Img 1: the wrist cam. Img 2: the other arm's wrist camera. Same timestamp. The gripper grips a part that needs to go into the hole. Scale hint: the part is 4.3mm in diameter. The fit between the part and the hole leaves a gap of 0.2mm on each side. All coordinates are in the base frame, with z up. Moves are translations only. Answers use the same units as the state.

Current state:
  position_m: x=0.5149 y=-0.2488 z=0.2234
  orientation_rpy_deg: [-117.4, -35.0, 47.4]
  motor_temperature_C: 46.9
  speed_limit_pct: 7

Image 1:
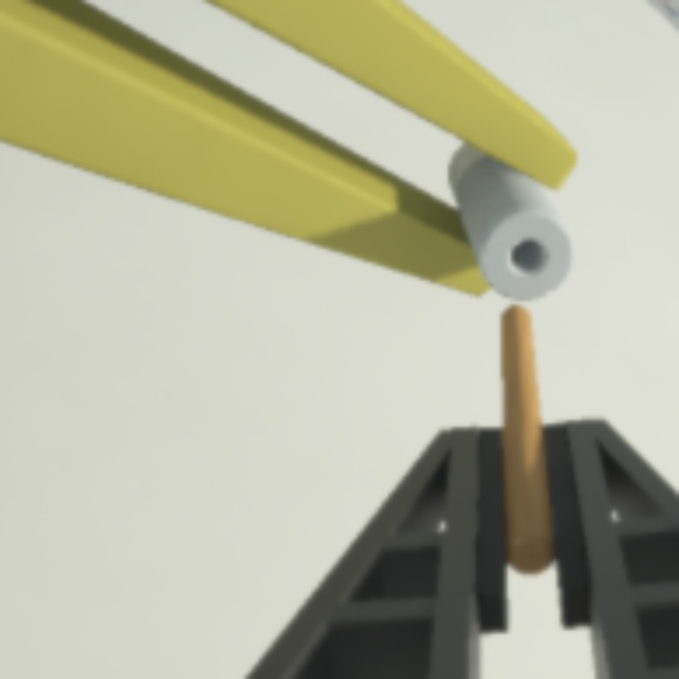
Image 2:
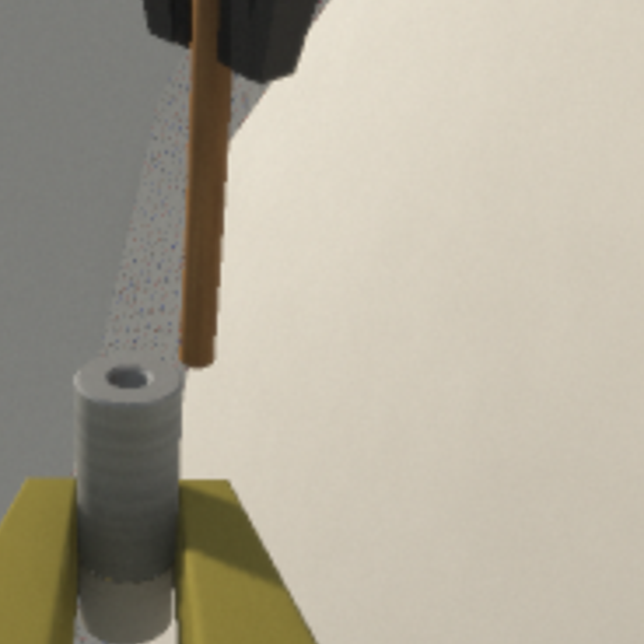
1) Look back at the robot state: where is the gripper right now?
x=0.5149 y=-0.2488 z=0.2234
